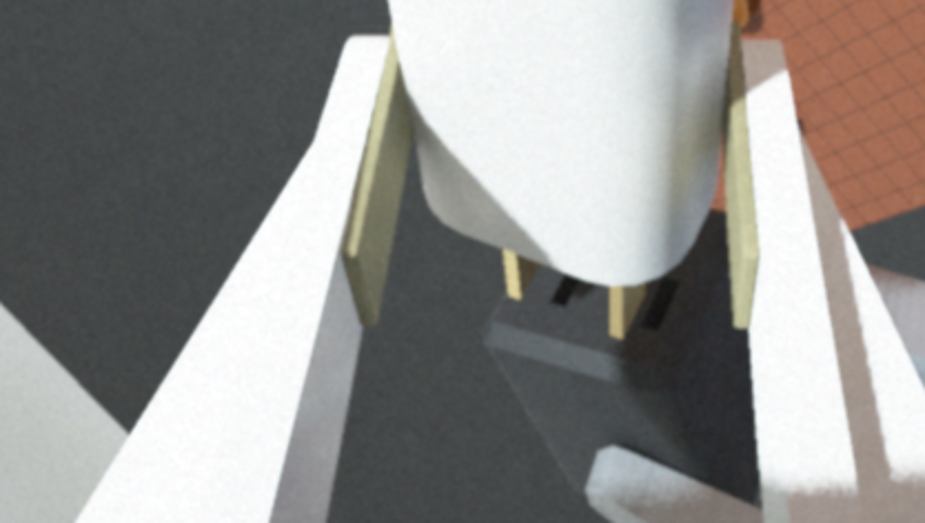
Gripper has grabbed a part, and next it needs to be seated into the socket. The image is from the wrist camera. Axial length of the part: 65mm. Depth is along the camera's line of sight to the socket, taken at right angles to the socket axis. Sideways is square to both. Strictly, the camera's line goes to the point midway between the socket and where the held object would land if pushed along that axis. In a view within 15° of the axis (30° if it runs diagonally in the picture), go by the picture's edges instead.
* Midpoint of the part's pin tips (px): [576, 296]
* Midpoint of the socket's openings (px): [614, 292]
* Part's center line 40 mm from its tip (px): [565, 48]
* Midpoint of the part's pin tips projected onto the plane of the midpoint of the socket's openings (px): [594, 332]
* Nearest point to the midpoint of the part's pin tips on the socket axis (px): [597, 255]
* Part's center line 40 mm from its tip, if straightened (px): [453, 50]
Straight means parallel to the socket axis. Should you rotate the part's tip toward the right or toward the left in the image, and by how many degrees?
Toward the right, 13°
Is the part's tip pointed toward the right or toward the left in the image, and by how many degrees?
Toward the left, 13°
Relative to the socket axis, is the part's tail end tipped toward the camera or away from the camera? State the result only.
Toward
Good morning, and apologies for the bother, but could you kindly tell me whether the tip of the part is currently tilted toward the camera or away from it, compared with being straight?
Away
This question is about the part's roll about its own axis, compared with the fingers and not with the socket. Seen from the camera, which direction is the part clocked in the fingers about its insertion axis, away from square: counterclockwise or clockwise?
clockwise
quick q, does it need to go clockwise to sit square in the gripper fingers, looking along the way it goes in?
no
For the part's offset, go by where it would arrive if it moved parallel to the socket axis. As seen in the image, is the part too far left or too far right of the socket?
Too far left
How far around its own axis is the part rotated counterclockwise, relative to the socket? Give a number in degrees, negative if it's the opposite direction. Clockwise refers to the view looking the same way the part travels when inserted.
+1
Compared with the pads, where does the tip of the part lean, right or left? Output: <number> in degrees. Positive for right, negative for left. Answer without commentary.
0
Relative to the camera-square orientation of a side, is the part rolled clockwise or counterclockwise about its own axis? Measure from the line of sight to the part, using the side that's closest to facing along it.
Clockwise
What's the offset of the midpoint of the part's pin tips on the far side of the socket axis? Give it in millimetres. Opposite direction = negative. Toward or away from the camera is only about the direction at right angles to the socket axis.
-4.0
